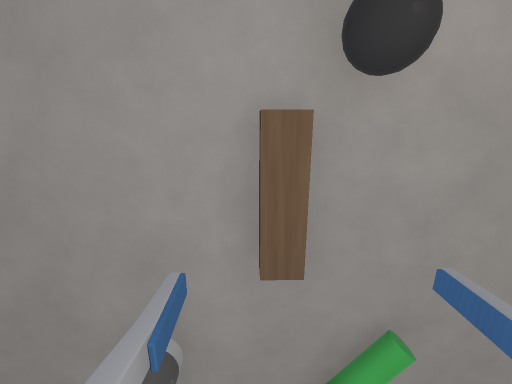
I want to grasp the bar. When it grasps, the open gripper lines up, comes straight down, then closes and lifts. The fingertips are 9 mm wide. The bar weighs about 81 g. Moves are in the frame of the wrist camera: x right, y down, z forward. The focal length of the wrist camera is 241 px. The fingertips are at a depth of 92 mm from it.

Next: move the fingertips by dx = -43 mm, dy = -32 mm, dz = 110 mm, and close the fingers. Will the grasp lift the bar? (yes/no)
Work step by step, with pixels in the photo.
Open fingertips: (172, 194) and (286, 193)
Their height above the table: 11 mm
Way in: a finger hits the bar at (291, 193).
Answer: no

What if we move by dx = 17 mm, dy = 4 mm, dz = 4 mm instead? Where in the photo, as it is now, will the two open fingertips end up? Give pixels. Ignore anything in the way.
(232, 288) and (467, 283)

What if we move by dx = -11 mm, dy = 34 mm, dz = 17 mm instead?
(173, 345) and (382, 340)

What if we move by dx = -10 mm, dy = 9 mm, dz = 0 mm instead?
(160, 306) and (408, 301)

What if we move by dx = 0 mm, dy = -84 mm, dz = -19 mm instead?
(168, 23) and (479, 27)
